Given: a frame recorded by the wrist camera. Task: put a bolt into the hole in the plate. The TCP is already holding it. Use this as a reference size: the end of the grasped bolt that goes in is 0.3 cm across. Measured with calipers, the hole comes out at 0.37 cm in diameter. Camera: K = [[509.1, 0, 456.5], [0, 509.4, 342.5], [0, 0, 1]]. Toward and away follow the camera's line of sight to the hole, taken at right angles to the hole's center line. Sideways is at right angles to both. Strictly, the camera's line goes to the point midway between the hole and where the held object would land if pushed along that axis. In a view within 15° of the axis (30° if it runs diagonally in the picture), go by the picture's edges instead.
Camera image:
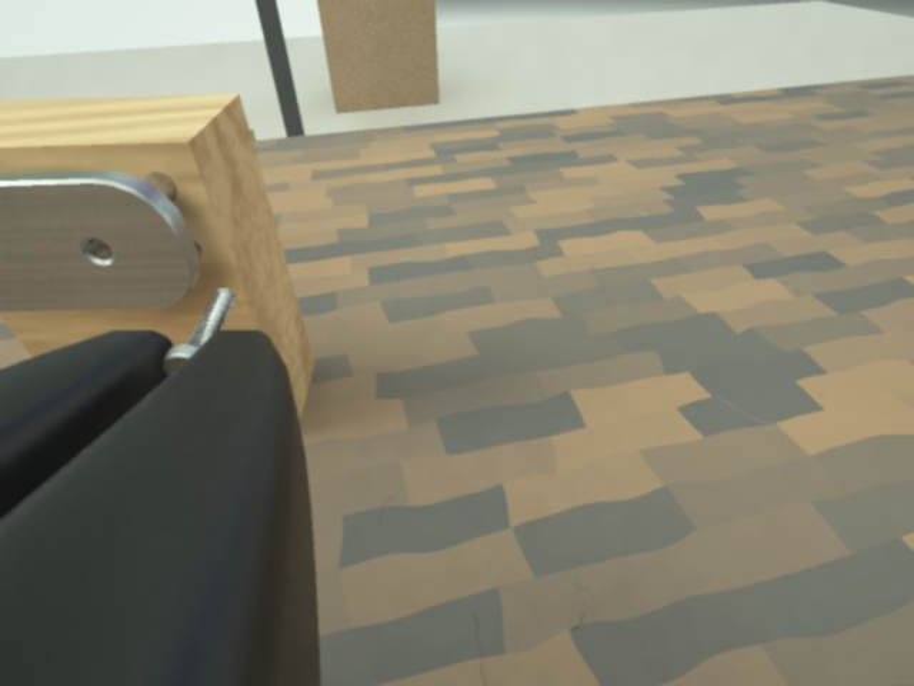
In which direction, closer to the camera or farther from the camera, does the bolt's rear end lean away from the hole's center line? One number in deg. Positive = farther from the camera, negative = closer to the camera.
0
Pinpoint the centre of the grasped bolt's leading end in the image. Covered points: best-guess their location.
(226, 296)
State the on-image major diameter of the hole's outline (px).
29
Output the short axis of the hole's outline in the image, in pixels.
18
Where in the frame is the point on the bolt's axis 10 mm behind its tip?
(203, 338)
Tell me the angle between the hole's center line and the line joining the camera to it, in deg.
44
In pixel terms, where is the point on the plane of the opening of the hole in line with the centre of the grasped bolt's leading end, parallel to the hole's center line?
(237, 275)
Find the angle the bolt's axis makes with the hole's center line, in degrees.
0
